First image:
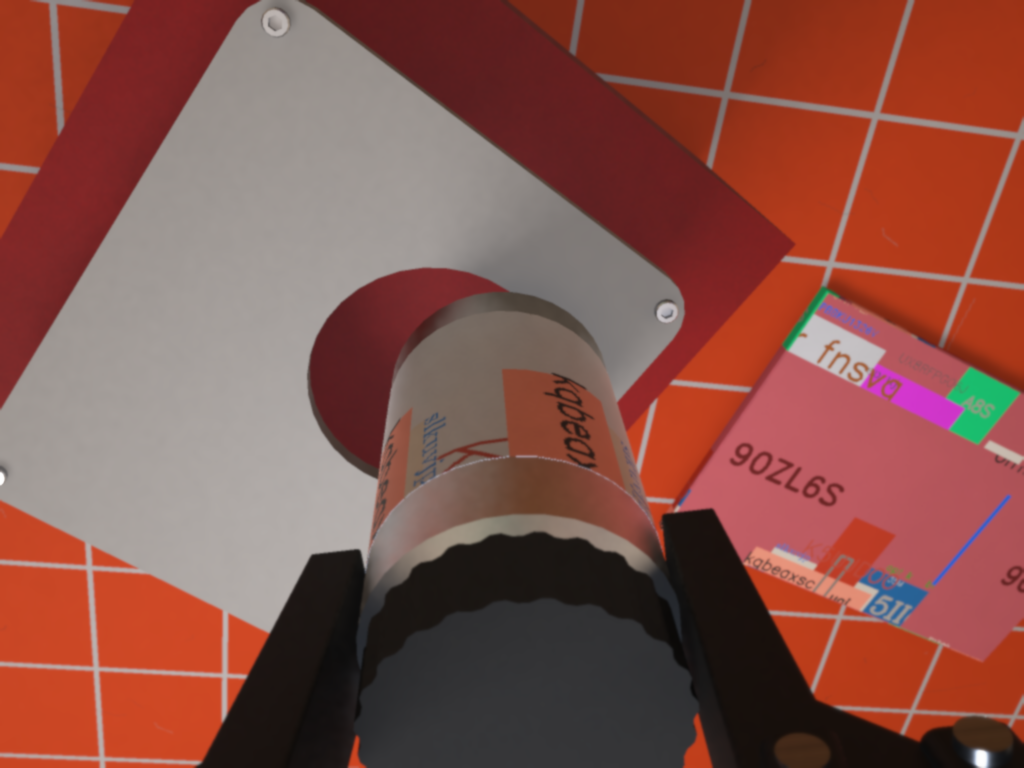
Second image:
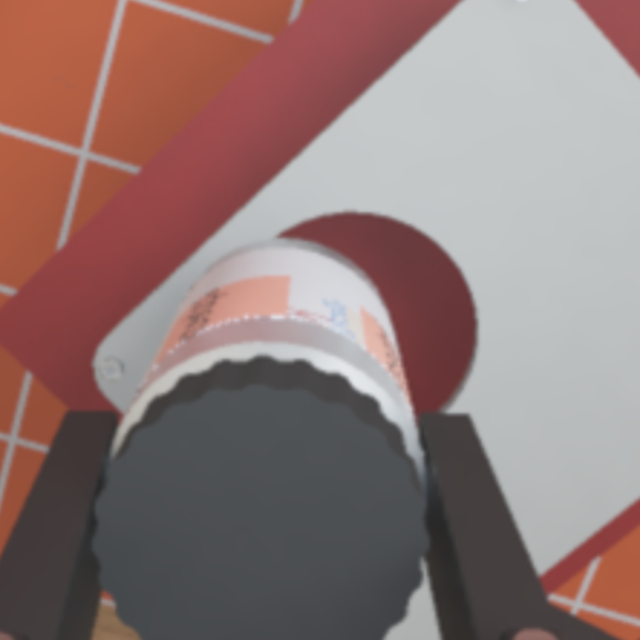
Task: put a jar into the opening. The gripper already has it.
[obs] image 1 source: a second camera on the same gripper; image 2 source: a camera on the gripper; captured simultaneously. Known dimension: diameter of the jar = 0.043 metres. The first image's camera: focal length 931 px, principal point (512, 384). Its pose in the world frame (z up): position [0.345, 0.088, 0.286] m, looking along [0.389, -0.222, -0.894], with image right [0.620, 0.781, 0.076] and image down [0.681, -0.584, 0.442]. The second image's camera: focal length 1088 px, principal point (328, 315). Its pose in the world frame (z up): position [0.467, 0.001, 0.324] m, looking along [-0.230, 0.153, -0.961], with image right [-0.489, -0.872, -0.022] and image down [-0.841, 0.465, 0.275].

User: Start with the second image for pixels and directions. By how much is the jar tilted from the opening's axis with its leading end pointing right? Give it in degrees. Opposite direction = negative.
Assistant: -2
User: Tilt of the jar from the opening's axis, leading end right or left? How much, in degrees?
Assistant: 2° left
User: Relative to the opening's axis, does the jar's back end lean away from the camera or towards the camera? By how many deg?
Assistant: 1° towards
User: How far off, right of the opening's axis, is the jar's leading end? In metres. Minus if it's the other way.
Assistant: -0.014
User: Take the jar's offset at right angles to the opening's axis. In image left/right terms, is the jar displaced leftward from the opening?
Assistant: Yes
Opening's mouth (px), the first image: (433, 385)
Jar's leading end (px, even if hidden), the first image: (500, 387)
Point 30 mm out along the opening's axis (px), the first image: (433, 460)
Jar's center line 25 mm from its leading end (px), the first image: (505, 453)
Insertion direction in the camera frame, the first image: [-0.08, -0.44, 0.89]
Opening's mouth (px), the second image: (352, 335)
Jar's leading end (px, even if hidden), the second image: (283, 342)
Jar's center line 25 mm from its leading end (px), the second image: (279, 382)
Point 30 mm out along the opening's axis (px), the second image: (352, 384)
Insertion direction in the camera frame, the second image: [0.02, -0.28, 0.96]
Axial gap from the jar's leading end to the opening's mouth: 0.006 m
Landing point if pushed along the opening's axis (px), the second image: (285, 334)
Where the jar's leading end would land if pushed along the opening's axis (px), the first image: (498, 374)
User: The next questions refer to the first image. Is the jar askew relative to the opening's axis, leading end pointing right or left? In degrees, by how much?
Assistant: 2° right
